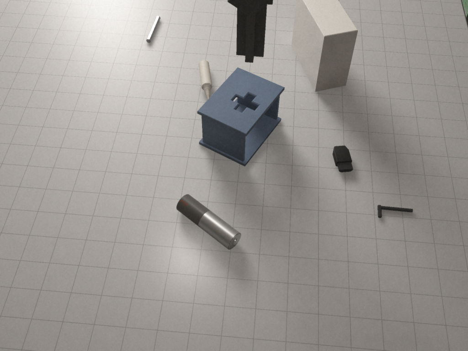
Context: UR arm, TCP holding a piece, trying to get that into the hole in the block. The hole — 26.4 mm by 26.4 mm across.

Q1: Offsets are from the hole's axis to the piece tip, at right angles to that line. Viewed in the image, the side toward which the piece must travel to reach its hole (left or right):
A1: Left
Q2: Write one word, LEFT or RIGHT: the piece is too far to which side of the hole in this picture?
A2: RIGHT
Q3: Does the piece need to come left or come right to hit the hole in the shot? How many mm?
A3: Left, 2.8 mm
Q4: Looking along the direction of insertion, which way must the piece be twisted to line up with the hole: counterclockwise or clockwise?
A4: clockwise
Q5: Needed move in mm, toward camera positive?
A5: 18.7 mm
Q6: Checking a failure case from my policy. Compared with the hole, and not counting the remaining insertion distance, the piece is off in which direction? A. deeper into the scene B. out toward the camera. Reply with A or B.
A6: A
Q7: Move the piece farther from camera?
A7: No
